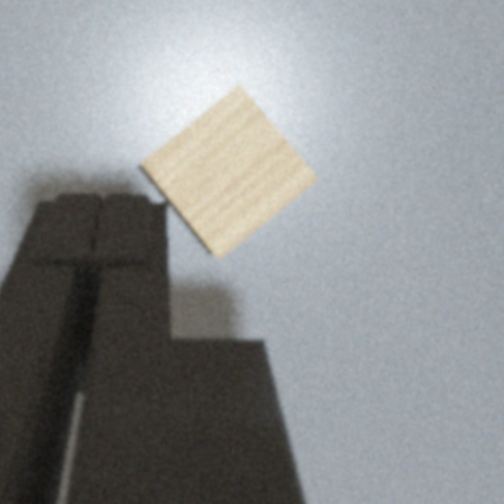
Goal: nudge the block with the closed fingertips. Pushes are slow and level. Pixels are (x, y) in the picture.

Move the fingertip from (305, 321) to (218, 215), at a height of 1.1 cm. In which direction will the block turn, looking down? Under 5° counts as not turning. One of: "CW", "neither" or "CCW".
CW
